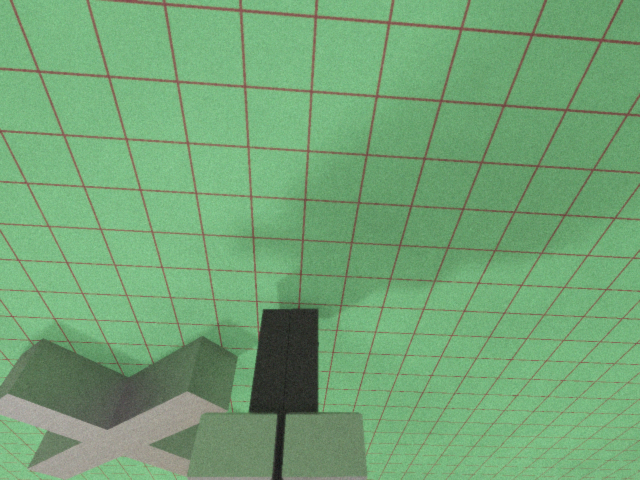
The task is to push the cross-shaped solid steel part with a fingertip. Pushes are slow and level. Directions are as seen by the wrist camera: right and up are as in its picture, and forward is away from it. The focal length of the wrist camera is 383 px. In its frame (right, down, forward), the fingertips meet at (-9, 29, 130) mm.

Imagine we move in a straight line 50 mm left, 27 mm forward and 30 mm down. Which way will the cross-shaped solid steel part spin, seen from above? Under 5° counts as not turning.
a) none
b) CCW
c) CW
a

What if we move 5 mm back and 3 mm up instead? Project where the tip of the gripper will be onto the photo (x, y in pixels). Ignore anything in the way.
(291, 320)
